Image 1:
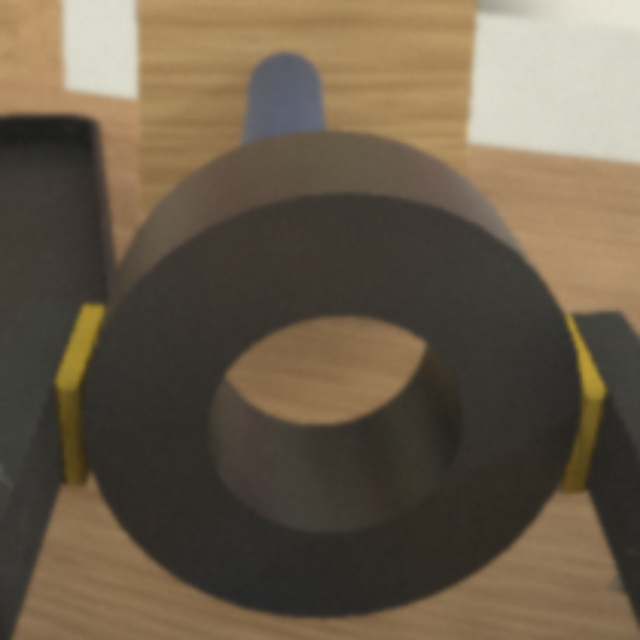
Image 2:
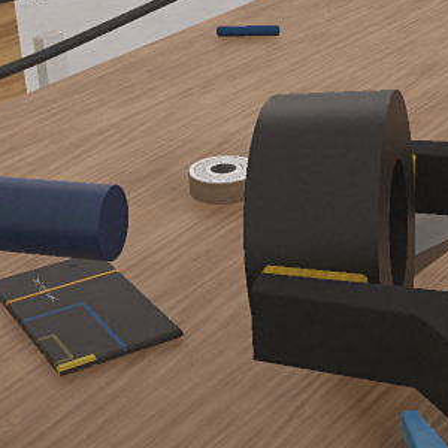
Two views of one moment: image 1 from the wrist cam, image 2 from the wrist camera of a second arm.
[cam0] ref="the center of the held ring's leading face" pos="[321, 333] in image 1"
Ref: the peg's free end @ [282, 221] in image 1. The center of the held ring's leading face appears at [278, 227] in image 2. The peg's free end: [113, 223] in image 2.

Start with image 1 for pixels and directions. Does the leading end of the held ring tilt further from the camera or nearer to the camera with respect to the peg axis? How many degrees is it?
Further, 4°
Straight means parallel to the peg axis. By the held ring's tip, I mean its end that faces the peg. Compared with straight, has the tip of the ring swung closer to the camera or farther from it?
farther
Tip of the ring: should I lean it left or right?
Right.
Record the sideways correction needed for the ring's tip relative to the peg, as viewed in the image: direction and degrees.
Right, 2°
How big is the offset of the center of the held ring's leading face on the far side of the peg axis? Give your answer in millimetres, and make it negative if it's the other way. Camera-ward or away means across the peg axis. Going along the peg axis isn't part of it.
0.6
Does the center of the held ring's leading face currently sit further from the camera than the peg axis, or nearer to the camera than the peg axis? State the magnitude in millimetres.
Further, 0.6 mm
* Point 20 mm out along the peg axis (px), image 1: [280, 292]
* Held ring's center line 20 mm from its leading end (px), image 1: [336, 430]
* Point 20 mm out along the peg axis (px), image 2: [223, 232]
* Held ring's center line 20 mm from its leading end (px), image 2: [397, 227]
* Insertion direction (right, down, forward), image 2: [-0.94, -0.08, 0.33]
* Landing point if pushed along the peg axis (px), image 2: [123, 214]
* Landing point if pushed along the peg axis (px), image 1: [316, 224]
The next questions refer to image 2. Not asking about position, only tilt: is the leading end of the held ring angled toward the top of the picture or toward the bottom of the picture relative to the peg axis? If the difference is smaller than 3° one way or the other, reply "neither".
Down
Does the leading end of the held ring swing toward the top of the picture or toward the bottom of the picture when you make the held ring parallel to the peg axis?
Up
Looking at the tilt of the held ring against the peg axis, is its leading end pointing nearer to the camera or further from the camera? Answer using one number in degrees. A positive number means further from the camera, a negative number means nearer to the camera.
0
